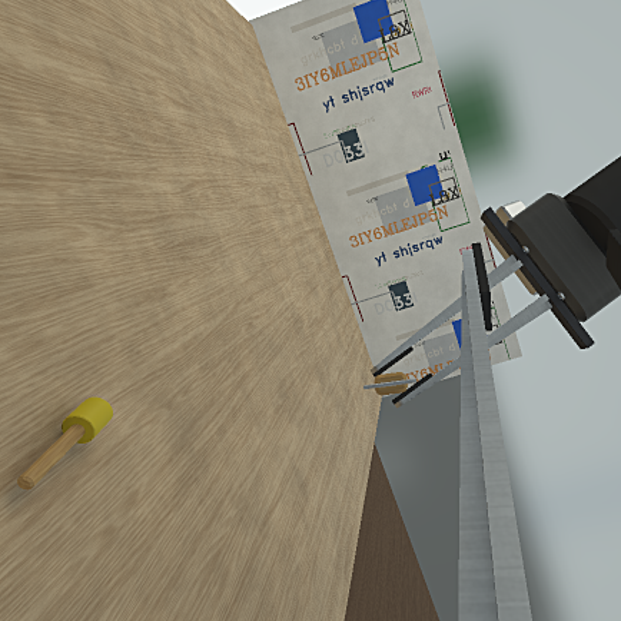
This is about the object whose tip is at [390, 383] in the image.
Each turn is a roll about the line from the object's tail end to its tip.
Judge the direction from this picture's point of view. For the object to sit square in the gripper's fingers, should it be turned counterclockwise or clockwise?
counterclockwise
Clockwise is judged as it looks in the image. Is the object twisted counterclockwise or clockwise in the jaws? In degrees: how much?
clockwise, 28°
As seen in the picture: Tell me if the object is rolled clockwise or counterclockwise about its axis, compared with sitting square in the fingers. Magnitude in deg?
clockwise, 28°
